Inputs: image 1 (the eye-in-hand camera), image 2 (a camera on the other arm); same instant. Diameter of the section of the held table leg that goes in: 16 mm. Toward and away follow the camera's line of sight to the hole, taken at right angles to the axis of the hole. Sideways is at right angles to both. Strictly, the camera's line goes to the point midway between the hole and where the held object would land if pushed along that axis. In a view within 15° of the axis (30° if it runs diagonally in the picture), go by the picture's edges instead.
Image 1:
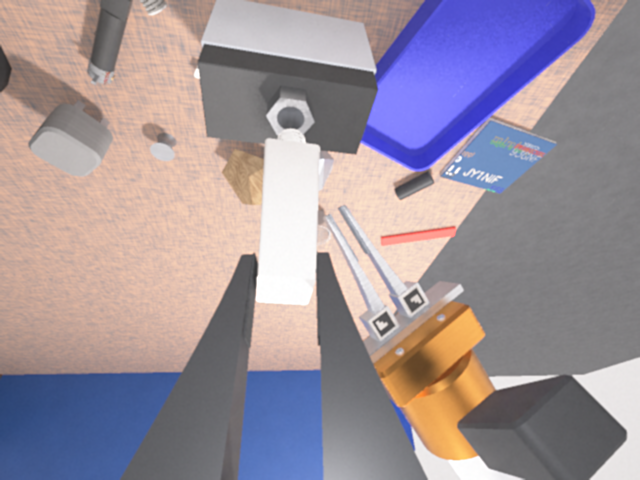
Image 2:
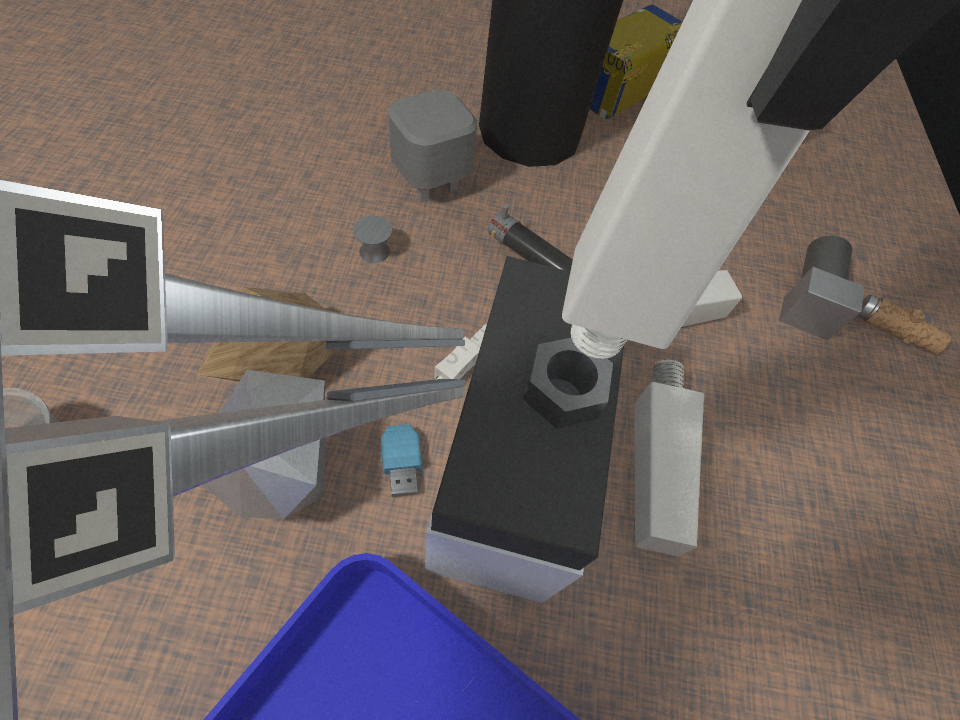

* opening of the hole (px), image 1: [290, 118]
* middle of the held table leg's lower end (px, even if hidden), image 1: [291, 140]
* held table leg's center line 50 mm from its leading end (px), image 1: [288, 205]
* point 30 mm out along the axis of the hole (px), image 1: [290, 151]
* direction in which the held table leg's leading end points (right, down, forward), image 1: [-0.03, -0.80, 0.60]
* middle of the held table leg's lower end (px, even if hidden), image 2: [596, 337]
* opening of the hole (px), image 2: [572, 372]
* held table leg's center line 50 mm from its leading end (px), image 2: [669, 205]
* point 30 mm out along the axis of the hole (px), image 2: [598, 319]
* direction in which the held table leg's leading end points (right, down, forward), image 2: [-0.13, 0.52, 0.85]
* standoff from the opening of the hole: 22.3 mm
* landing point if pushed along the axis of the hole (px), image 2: [577, 374]
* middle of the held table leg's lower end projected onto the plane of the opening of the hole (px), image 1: [291, 116]

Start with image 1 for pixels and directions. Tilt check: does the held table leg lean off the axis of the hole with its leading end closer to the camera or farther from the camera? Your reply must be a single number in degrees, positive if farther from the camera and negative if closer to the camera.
1.9

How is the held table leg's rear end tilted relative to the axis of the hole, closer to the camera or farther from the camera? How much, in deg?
closer, 1.9 degrees

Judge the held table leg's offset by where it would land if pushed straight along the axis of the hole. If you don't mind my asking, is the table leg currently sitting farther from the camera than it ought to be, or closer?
closer

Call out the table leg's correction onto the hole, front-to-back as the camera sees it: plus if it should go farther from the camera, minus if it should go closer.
+1.6 mm

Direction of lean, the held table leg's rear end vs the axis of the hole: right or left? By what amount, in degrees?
left, 1.0 degrees

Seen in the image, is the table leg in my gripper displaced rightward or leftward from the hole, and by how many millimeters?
Rightward, 0.6 mm

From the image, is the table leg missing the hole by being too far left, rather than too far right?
No

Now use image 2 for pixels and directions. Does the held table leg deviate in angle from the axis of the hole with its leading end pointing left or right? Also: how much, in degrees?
left, 1.4 degrees
